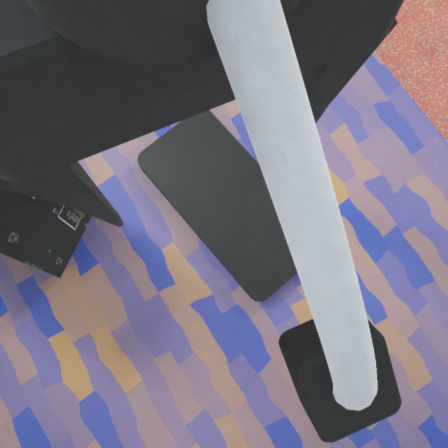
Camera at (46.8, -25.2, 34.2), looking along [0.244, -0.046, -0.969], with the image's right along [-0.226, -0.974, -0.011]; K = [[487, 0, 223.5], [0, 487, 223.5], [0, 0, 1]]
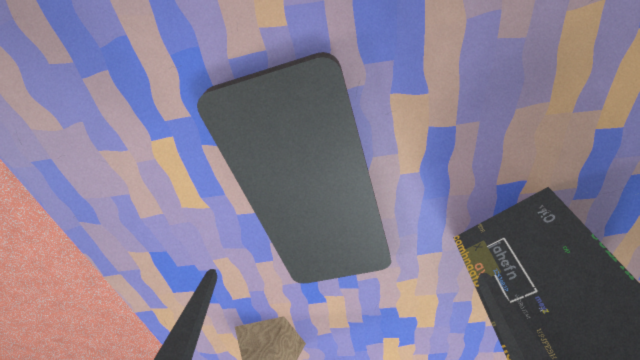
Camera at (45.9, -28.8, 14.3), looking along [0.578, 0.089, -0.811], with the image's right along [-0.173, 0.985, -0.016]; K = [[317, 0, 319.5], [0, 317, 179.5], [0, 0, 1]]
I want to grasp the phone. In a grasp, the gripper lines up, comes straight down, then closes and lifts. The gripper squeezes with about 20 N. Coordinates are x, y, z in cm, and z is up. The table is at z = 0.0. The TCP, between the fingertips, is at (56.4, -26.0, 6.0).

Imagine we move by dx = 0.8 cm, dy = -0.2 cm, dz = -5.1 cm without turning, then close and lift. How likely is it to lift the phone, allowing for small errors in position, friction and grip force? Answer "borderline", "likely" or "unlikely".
borderline
